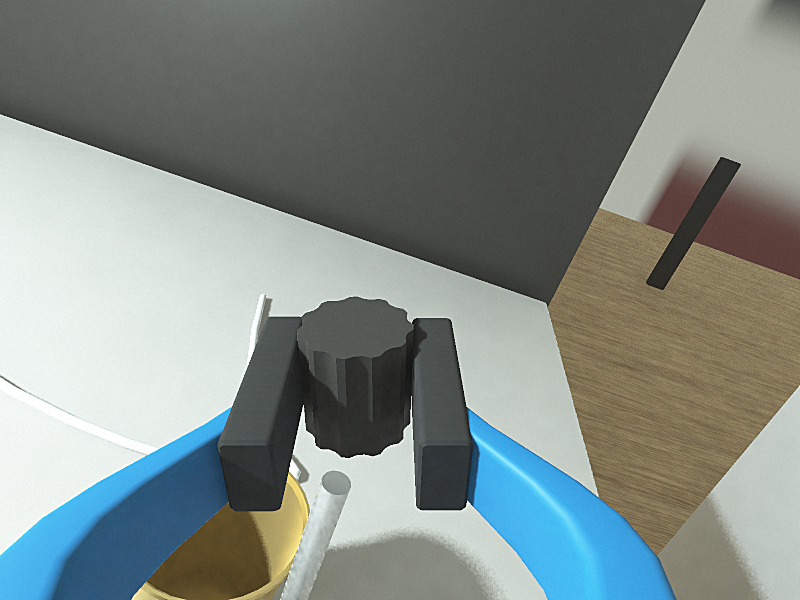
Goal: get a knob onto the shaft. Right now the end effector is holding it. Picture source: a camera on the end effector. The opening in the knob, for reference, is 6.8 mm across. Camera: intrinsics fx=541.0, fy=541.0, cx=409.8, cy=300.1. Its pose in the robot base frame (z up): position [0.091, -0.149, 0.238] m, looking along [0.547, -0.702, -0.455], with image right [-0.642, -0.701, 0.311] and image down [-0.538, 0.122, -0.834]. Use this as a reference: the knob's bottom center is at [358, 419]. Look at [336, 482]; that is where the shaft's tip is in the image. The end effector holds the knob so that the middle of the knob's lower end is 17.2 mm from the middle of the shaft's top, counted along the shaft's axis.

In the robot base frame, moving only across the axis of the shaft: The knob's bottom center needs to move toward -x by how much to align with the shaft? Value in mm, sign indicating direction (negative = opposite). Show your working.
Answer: Move to the right ≈ 0.2 mm, along [-0.78, -0.63, 0.00]
Move away from the viewer ≈ -1.2 mm, along [0.63, -0.78, 0.00]
x: 0.2 × -0.78 + -1.2 × 0.63 = -0.9 mm
Answer: 0.9

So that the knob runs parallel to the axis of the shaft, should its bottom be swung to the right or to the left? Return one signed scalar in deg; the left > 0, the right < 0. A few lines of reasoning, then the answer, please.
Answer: Bottom at [358, 419]
20 mm back along its center line: [356, 336]
If it were straight, that would be at [387, 339]
The difference has a component of 30.3 px to the left
At about 5.46 px/mm, that's 30.3 / 5.46 = 5.5 mm
Its tail end leans asin(5.5 / 20) = 16° that way, so its bottom points to the right
Answer: 16

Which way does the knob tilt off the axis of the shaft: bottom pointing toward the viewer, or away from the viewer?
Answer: away

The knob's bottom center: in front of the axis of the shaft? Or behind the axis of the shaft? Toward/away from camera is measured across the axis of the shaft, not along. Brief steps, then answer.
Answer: Bottom at [358, 419], shaft at [336, 482]
Gap along the axis ≈ 17.2 mm
Pushed straight on, it lands at [337, 478]
Its miss has a component of 4.4 px away from the viewer
Scale that way ≈ 3.62 px/mm
Offset = 4.4 / 3.62 = 1.2 mm
Answer: behind

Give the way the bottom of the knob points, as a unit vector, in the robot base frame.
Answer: [-0.18, -0.22, -0.96]

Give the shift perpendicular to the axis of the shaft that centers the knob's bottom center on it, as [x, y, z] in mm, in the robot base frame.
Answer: [-0.9, 0.8, 0.0]

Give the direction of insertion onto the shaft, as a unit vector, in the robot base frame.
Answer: [0.00, 0.00, -1.00]

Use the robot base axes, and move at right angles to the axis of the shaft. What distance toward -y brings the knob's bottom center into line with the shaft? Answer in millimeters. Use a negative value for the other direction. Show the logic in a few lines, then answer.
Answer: Move to the right ≈ 0.2 mm, along [-0.78, -0.63, 0.00]
Move away from the viewer ≈ -1.2 mm, along [0.63, -0.78, 0.00]
y: 0.2 × -0.63 + -1.2 × -0.78 = 0.8 mm
Answer: -0.8

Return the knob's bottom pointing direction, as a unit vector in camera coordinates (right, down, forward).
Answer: [-0.03, 0.87, 0.50]

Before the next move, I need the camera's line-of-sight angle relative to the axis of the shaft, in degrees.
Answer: 43

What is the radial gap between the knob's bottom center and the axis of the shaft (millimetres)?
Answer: 1.2
